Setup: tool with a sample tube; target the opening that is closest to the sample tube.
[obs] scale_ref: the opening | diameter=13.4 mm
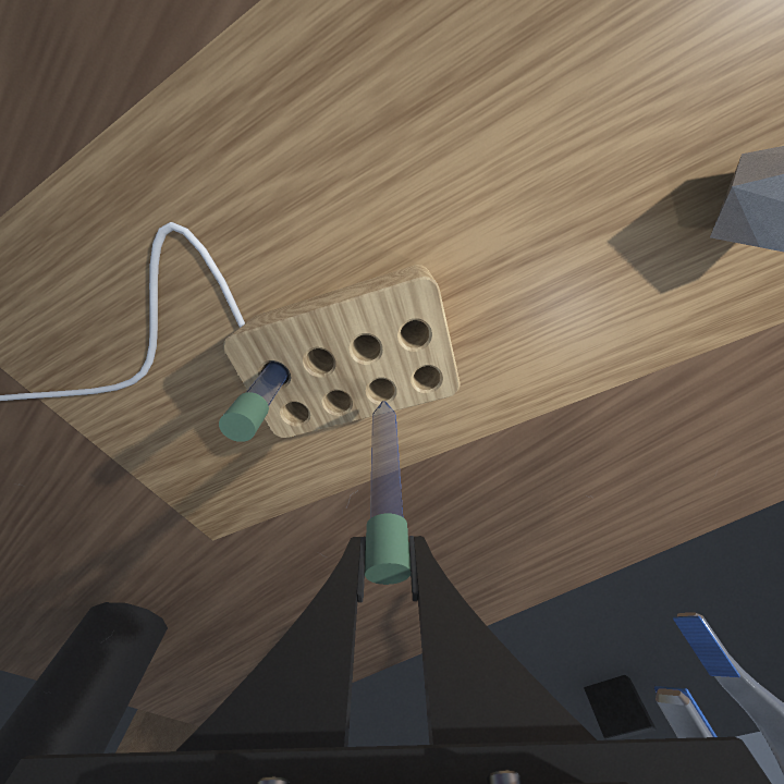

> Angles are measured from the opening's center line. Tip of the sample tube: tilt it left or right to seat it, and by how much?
Right by 2°
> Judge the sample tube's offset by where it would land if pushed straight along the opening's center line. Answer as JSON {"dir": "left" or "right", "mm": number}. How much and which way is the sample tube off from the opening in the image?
{"dir": "right", "mm": 1.6}
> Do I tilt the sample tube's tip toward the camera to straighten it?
No.
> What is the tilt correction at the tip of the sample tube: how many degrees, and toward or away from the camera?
7° away from the camera
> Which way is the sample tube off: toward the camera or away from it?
Away from the camera, 1.4 mm.
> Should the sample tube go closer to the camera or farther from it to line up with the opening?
Closer
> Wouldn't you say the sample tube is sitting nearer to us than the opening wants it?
No
